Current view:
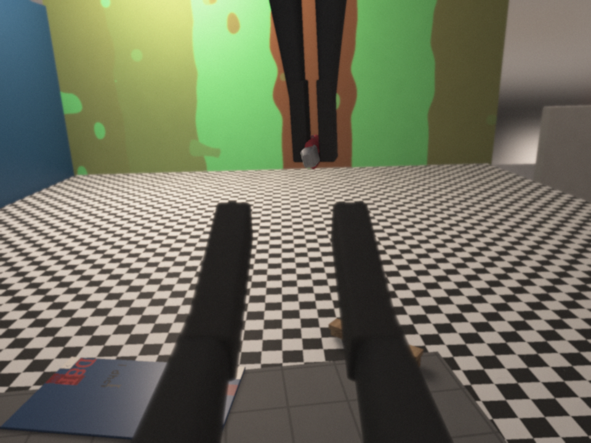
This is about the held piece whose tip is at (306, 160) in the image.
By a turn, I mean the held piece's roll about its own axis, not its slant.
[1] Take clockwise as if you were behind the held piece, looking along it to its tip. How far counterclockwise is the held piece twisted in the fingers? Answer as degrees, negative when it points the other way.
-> -11

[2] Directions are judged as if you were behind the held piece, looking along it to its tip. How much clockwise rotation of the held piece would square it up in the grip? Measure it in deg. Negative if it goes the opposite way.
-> -11

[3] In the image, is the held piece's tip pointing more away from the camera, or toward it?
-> Toward

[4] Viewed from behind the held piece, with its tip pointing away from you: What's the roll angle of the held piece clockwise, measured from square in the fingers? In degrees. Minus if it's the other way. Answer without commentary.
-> 11
